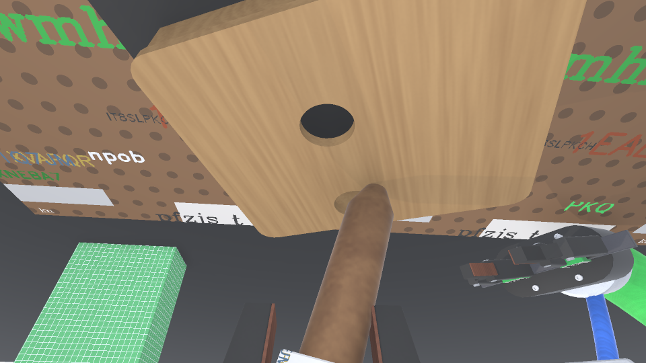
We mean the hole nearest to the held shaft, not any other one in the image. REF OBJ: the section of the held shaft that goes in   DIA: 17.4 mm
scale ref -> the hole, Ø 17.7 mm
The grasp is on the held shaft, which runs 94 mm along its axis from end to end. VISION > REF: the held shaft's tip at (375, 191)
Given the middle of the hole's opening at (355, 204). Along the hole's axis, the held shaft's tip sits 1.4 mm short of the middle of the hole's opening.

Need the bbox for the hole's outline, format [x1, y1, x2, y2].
[334, 190, 377, 215]

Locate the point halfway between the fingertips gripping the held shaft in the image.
(322, 315)

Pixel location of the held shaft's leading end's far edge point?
(375, 198)

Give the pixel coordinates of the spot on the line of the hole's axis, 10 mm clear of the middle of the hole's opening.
(356, 224)

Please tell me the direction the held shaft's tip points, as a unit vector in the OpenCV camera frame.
[0.30, -0.72, 0.62]

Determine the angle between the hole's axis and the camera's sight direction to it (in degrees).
53.9 degrees

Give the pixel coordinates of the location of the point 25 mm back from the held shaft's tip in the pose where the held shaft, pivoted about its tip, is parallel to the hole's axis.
(381, 249)

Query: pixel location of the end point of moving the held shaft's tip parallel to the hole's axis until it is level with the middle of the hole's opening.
(375, 188)

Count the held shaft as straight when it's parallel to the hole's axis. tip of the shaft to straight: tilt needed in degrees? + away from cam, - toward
-3.6°

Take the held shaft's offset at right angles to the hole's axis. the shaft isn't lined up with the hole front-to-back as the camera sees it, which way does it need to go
back, away from the camera

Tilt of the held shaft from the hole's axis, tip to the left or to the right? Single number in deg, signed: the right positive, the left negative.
16.1

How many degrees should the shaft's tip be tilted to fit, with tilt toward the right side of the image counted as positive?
-16.1°
